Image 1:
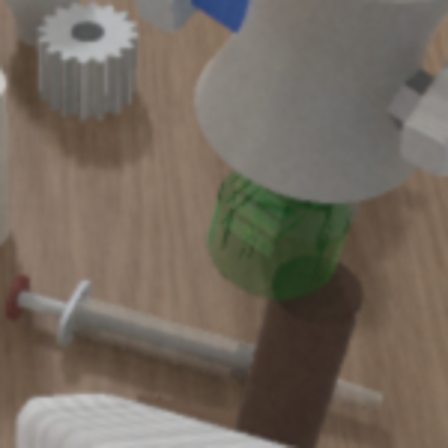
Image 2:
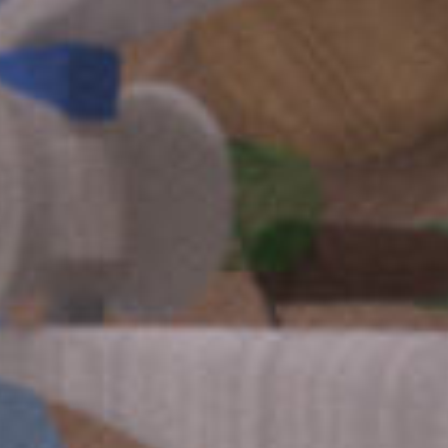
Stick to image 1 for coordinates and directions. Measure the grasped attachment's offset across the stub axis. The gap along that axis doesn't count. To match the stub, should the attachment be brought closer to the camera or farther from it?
Closer
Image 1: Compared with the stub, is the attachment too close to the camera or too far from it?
Too far
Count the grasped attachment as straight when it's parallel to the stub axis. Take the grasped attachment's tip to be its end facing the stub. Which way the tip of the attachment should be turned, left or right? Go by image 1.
It should be turned to the right.
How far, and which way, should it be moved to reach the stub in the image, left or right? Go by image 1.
7 mm right
